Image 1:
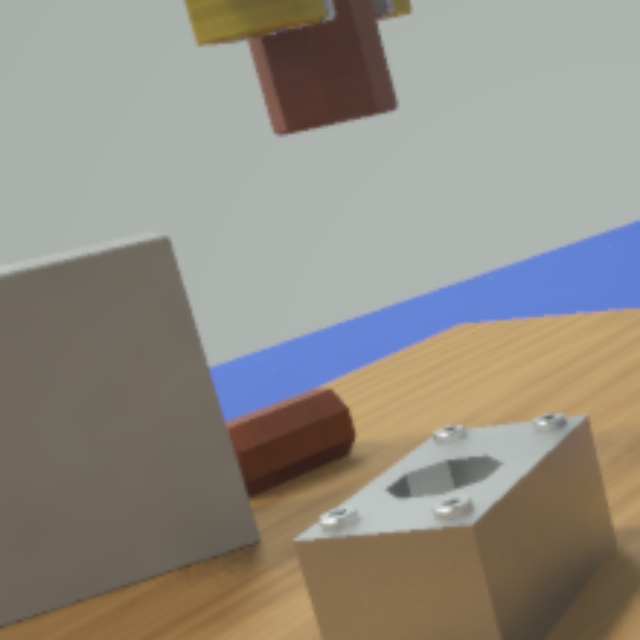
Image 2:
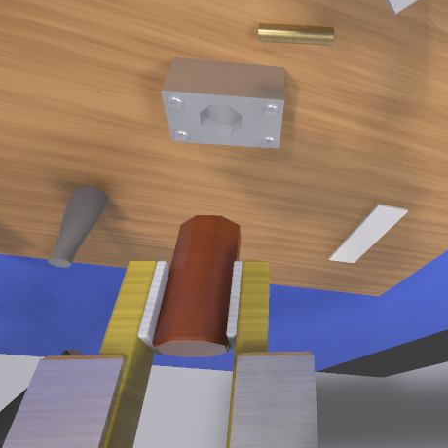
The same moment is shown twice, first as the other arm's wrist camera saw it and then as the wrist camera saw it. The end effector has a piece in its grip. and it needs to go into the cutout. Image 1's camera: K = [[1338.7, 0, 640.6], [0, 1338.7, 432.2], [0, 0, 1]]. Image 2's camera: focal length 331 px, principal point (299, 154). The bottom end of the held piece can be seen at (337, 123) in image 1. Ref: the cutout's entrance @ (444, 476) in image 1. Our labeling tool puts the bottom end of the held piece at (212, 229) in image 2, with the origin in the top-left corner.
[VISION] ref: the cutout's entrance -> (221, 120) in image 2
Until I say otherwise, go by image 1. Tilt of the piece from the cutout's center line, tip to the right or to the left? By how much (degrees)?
0°
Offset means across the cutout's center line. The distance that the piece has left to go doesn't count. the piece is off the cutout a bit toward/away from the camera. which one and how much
away, 6.9 mm
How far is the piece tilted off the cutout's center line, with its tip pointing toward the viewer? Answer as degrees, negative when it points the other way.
0
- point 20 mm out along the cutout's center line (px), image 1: (414, 363)
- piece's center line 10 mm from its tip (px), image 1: (320, 60)
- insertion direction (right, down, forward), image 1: [0.20, 0.94, 0.27]
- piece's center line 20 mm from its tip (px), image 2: (201, 290)
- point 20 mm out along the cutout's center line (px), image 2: (215, 152)
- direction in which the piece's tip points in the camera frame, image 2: [-0.03, -0.73, 0.68]
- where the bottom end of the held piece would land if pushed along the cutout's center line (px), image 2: (231, 112)
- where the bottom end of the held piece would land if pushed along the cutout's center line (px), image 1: (428, 469)
